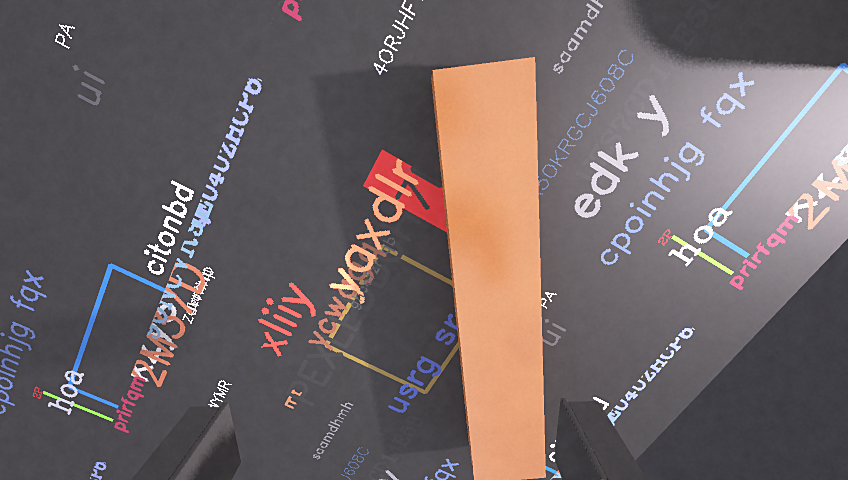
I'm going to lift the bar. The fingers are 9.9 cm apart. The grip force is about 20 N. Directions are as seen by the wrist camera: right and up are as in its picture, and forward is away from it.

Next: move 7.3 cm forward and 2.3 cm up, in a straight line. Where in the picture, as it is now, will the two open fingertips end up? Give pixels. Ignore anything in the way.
(308, 311) and (505, 308)

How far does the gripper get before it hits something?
About 6.7 cm

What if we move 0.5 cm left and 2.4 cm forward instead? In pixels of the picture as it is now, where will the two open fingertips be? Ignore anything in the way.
(253, 399) and (519, 396)

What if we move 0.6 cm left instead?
(215, 432) and (536, 428)
